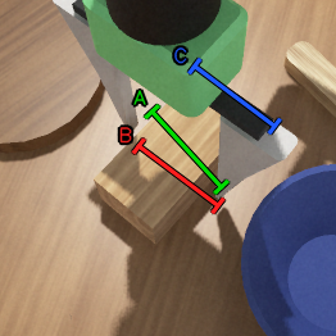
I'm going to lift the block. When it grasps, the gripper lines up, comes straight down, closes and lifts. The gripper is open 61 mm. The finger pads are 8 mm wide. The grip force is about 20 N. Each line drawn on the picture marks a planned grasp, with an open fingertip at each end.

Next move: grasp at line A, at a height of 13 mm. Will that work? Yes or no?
Yes
